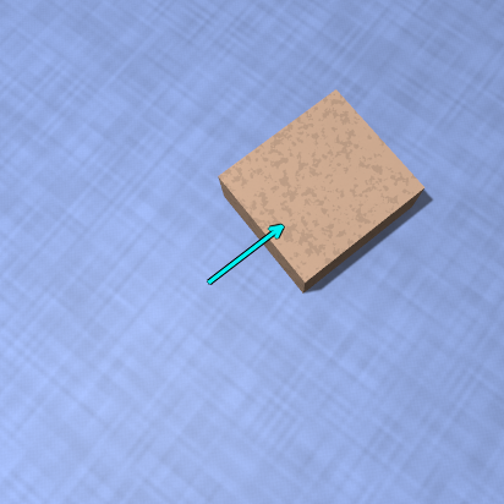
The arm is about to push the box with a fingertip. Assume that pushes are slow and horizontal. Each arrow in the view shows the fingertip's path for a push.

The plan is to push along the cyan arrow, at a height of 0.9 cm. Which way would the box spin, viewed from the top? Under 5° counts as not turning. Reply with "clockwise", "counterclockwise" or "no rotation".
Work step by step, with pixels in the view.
The push goes from (209, 281) to (281, 226).
In the view, it goes mostly right.
The center of mass is at (319, 192).
The push's line passes through the center of mass.
Pushing right, through the center of mass, slides it with almost no turn.
Answer: no rotation
